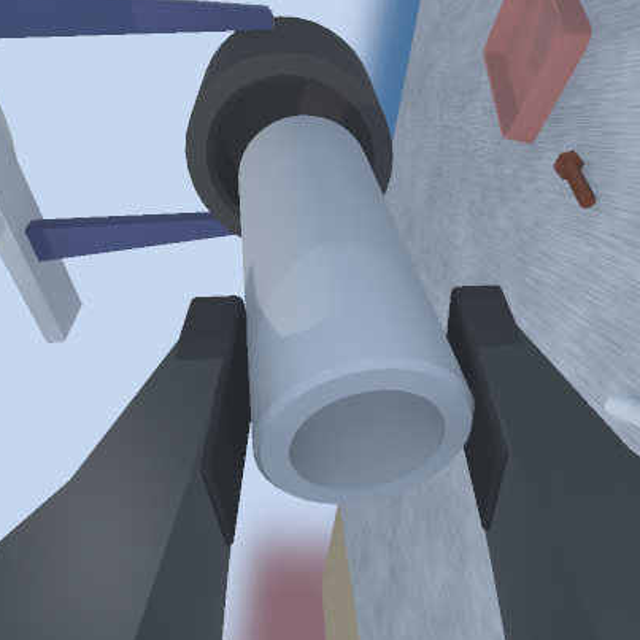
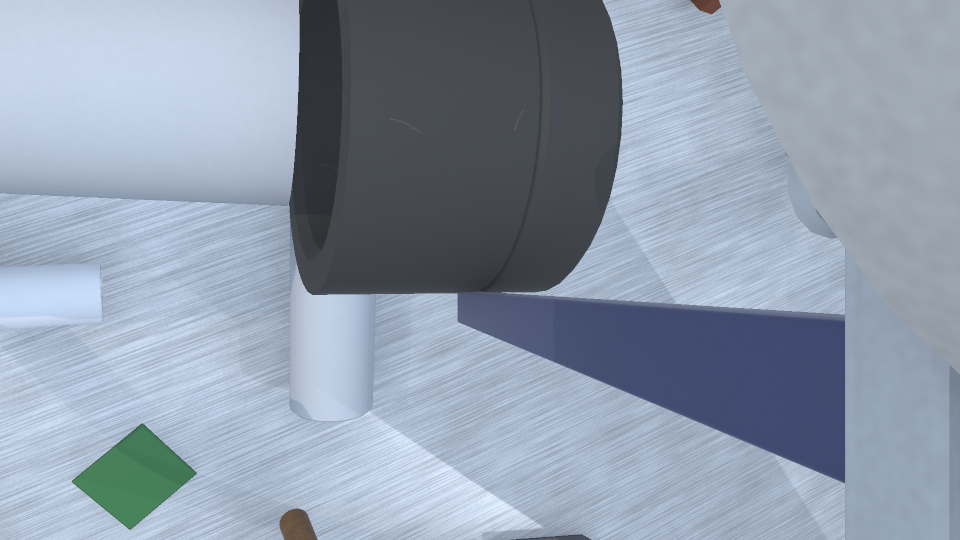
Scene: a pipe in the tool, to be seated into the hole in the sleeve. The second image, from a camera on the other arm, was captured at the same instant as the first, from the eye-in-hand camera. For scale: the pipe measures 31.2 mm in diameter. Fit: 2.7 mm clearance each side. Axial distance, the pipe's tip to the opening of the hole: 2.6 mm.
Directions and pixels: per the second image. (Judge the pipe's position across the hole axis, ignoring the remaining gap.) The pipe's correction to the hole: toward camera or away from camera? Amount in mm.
Toward camera, 3.4 mm.
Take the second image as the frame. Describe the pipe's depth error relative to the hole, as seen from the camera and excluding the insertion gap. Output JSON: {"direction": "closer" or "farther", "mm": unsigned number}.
{"direction": "farther", "mm": 3.4}
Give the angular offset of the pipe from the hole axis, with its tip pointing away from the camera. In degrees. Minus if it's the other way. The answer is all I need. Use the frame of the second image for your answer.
-5
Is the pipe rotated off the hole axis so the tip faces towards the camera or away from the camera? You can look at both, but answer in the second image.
towards
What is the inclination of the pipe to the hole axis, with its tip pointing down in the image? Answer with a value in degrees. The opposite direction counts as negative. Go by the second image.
0
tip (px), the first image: (305, 181)
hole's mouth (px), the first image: (292, 163)
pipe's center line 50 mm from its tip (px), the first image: (337, 312)
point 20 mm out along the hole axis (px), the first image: (293, 203)
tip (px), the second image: (290, 93)
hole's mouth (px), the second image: (312, 115)
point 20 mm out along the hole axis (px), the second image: (153, 104)
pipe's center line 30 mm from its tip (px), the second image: (48, 72)
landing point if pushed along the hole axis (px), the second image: (308, 94)
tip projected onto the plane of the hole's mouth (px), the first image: (305, 176)
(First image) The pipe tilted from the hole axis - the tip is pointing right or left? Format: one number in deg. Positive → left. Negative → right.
4
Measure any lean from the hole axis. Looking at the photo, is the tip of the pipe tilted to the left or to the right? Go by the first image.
To the left.
